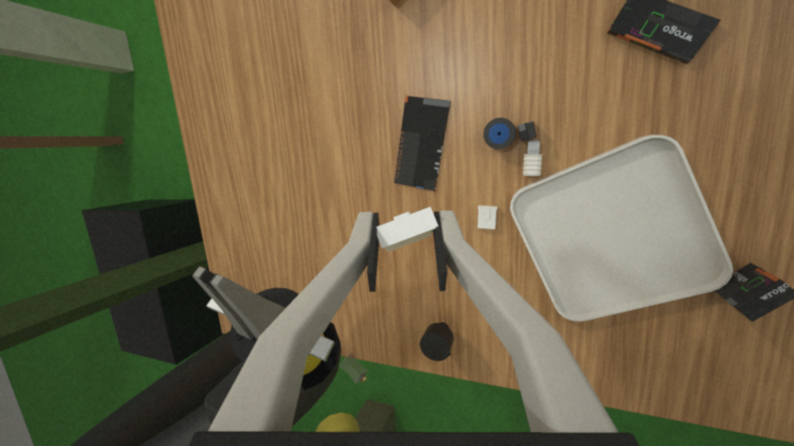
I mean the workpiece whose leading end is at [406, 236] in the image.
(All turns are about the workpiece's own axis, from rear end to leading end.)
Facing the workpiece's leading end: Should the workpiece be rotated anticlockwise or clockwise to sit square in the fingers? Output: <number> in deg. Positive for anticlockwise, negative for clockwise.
20
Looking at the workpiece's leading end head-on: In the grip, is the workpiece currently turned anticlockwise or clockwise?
Clockwise
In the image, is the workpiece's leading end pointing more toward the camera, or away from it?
Away
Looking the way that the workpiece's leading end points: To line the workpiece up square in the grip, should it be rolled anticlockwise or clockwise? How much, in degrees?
Clockwise, 20°
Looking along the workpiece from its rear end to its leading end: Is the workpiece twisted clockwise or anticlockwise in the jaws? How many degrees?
Anticlockwise, 20°
